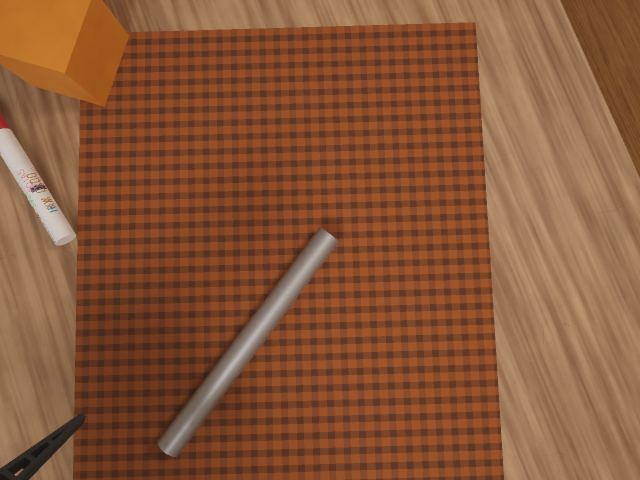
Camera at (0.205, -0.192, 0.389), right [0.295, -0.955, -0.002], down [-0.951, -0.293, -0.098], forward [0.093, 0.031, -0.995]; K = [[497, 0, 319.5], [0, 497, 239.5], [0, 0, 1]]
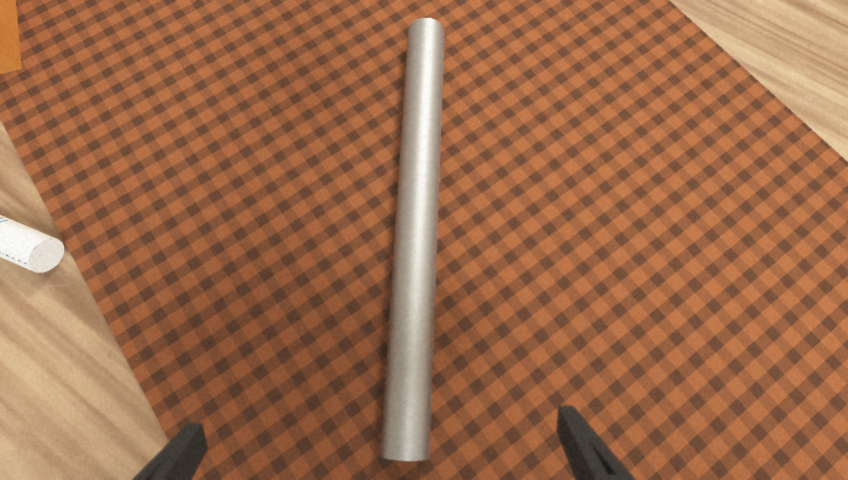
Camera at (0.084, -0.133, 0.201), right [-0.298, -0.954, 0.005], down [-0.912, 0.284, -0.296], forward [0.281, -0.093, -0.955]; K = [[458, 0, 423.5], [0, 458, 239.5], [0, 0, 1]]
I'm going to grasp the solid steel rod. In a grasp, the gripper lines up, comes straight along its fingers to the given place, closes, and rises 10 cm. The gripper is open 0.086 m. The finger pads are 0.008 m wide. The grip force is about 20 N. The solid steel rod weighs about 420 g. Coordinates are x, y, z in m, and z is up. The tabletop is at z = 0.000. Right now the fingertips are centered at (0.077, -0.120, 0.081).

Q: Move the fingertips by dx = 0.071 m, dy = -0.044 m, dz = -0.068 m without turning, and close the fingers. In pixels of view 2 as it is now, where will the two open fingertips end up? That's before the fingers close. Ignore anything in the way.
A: (350, 218) and (545, 211)

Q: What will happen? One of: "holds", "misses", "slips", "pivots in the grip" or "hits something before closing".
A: holds

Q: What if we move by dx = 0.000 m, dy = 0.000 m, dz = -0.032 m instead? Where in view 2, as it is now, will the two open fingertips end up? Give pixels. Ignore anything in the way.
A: (251, 424) and (528, 411)

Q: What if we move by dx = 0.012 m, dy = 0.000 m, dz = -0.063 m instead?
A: (275, 385) and (499, 375)

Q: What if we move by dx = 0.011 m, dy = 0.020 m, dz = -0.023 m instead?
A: (164, 410) and (457, 397)
